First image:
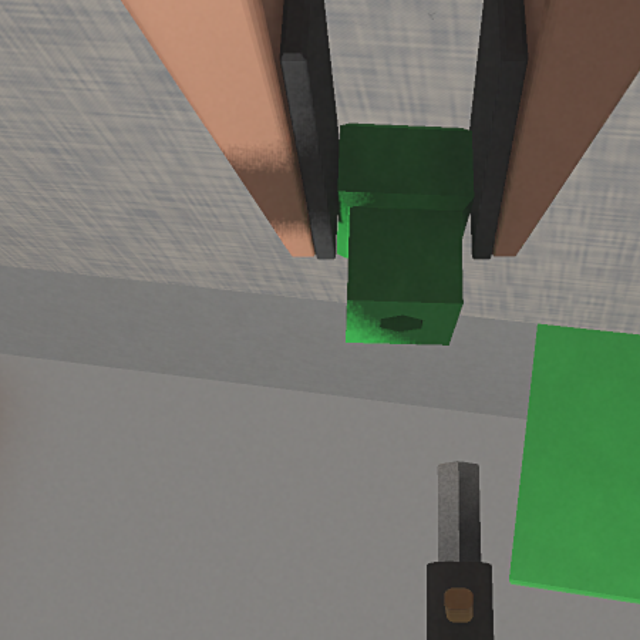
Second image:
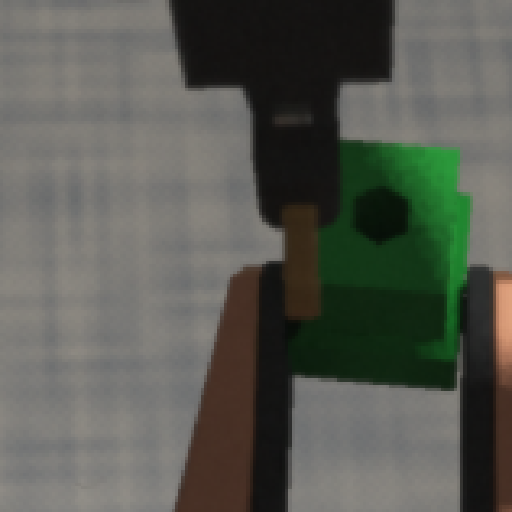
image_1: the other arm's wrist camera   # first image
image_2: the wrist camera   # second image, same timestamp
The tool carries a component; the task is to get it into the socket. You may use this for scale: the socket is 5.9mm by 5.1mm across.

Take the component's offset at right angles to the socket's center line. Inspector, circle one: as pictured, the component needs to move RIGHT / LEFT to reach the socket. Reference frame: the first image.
Left
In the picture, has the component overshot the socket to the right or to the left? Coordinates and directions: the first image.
It has overshot to the right.
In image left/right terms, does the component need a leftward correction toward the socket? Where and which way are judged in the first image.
Yes
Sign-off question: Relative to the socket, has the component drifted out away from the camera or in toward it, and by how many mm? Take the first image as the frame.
In toward the camera, 6.5 mm
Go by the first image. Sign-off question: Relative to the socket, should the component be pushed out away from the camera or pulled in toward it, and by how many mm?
Out away from the camera, 6.5 mm
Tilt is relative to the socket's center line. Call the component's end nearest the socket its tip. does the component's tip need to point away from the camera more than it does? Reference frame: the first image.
no
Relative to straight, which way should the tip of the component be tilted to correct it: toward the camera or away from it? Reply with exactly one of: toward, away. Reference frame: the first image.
toward
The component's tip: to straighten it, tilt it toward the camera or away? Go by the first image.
Toward, by 4°.
